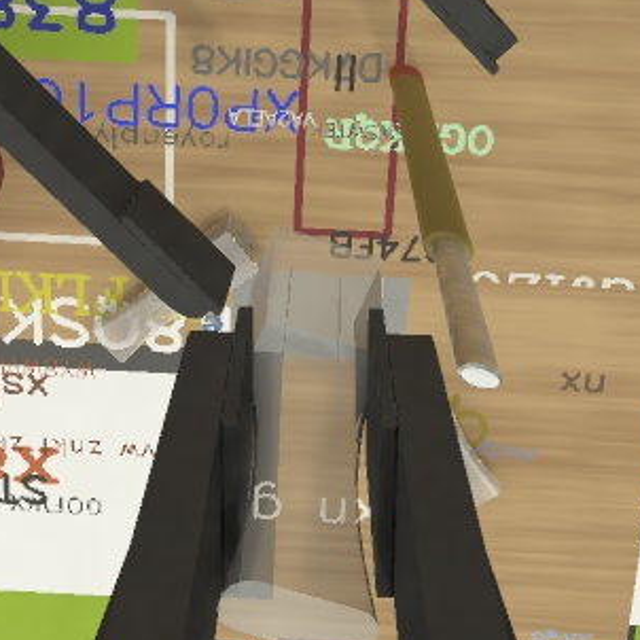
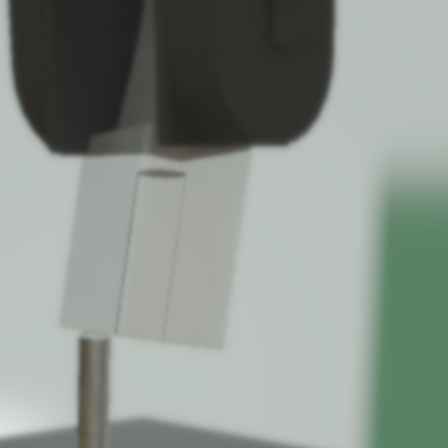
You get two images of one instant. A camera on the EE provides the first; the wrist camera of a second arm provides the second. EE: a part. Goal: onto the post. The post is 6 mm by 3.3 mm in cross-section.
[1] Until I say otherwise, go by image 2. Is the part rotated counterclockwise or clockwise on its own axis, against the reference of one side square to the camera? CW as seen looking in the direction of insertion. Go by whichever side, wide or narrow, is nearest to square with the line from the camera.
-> counterclockwise
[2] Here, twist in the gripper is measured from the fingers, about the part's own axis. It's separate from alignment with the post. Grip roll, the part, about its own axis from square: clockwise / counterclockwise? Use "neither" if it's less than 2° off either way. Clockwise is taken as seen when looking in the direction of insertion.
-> clockwise
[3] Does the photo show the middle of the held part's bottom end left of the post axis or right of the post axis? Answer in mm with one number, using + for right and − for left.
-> 5
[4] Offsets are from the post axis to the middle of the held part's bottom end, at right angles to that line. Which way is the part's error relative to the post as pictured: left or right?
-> Right
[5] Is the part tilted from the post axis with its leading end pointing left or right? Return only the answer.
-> left
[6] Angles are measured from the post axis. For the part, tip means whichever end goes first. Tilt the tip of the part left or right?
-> Right
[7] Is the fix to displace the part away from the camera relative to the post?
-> Yes
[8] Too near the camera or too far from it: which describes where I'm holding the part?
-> Too near the camera.
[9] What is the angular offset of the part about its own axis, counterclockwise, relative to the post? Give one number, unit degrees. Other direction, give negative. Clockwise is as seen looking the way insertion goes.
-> -1
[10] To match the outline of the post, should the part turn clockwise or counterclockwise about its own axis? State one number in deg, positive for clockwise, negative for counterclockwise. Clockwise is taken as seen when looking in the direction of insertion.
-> -1
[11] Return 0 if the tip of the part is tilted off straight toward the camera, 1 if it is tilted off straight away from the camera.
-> 0
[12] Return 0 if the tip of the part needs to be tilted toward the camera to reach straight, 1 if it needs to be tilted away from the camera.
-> 1
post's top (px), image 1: [480, 377]
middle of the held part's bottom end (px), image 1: [315, 275]
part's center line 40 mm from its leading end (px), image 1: [302, 543]
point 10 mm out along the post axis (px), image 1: [491, 425]
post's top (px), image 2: [94, 333]
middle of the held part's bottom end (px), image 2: [138, 339]
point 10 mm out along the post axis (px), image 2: [96, 247]
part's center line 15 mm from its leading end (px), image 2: [160, 180]
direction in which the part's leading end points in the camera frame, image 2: [-0.14, 0.99, 0.04]
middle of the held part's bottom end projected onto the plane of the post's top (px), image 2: [137, 357]
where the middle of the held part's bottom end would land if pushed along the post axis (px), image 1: [315, 268]
